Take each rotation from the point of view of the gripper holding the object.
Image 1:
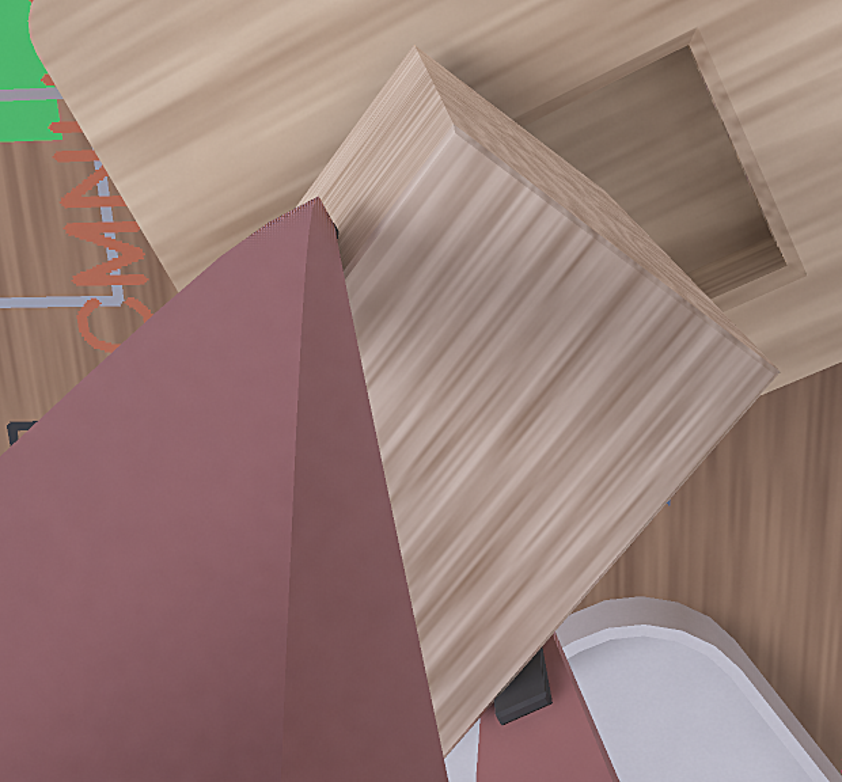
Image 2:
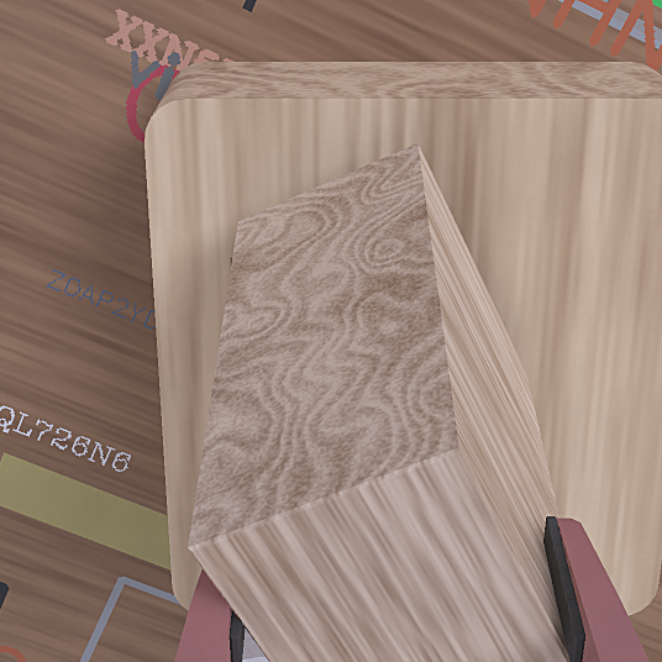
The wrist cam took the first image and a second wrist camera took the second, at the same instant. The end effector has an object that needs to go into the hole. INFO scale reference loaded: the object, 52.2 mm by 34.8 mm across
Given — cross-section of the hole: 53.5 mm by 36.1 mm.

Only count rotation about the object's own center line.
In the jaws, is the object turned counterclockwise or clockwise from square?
counterclockwise
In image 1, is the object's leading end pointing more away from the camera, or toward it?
away
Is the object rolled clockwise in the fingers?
no
